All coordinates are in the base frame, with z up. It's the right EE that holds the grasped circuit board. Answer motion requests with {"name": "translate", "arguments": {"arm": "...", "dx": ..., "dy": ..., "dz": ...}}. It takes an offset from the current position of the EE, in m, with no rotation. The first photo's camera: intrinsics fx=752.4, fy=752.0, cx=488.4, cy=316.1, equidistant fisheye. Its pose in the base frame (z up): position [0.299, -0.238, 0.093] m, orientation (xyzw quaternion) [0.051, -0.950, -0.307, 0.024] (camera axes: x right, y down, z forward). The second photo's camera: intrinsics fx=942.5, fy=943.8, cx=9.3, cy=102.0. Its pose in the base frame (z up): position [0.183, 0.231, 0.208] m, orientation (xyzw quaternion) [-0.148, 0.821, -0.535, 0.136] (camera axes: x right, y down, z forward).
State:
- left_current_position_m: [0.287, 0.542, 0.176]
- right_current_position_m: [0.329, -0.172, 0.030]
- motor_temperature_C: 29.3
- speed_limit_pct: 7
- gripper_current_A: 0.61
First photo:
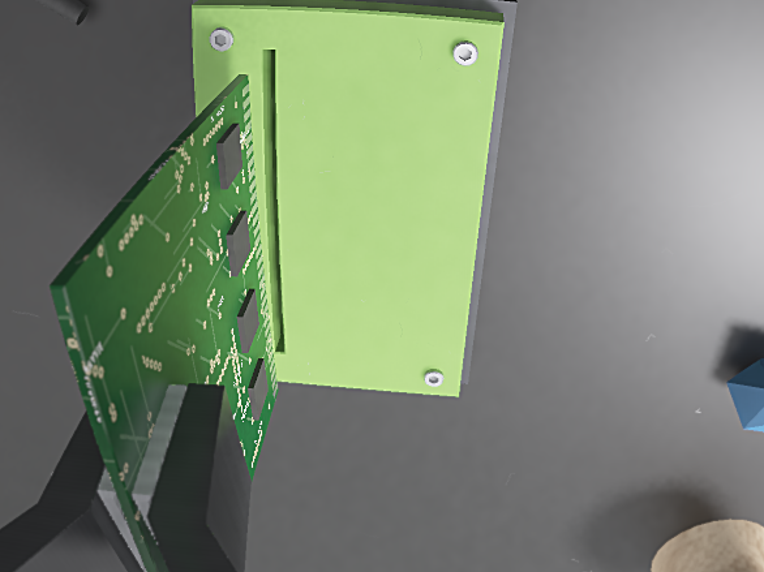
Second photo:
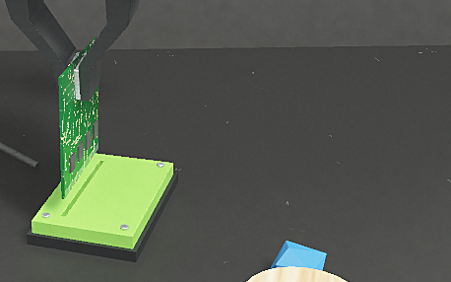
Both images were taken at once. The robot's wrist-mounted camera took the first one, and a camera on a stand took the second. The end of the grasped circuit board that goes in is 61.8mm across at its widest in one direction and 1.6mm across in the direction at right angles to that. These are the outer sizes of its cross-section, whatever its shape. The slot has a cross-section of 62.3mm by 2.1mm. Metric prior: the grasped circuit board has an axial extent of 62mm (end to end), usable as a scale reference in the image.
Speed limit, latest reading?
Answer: 7%
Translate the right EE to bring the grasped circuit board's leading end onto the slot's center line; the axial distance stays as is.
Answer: {"name": "translate", "arguments": {"arm": "right", "dx": -0.001, "dy": -0.001, "dz": 0.000}}
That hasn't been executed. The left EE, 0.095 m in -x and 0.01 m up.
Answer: {"name": "translate", "arguments": {"arm": "left", "dx": -0.095, "dy": 0.000, "dz": 0.010}}
